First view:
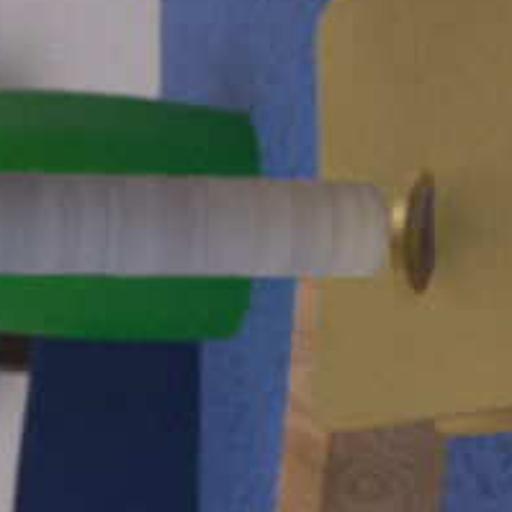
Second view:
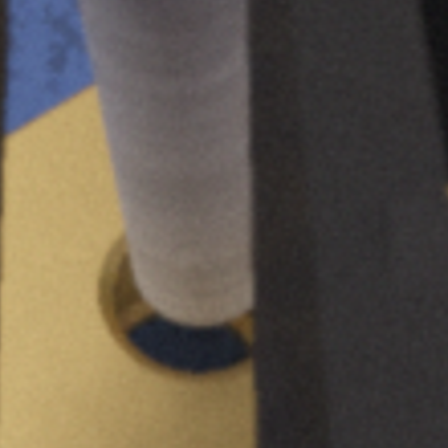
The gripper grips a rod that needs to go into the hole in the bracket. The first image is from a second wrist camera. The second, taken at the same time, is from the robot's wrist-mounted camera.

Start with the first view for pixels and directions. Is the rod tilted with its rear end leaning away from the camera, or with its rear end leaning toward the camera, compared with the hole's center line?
Toward
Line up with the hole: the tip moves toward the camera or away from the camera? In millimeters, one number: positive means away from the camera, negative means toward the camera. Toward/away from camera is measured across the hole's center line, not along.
0.0
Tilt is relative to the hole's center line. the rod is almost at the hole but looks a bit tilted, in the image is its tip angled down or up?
its tip is angled up.
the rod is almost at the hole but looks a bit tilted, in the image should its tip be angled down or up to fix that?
its tip should be angled down.
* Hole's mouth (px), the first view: (413, 232)
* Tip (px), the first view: (372, 229)
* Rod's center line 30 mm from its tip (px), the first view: (41, 223)
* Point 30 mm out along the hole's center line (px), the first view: (85, 208)
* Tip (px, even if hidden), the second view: (203, 266)
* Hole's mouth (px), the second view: (198, 291)
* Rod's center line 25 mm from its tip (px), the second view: (178, 63)
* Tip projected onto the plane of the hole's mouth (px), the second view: (199, 291)
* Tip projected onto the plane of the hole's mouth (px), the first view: (413, 232)
